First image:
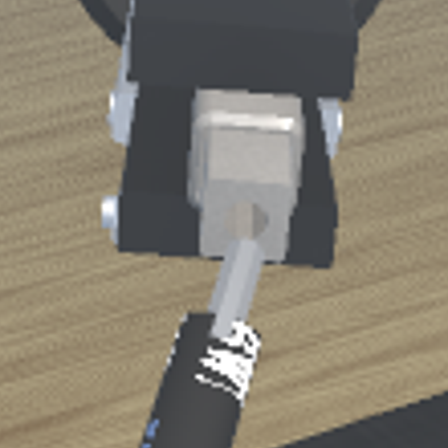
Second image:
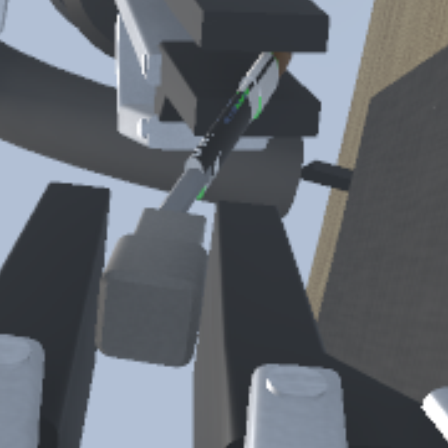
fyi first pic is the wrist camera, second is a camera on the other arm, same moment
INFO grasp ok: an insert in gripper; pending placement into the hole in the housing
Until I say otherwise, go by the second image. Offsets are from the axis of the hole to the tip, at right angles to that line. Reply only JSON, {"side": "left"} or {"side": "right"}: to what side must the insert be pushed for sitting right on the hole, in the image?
{"side": "right"}
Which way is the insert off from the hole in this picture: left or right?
left
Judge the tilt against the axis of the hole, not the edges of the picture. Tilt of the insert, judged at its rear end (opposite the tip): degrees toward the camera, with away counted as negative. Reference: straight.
12.1°
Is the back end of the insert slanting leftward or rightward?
It slants rightward.
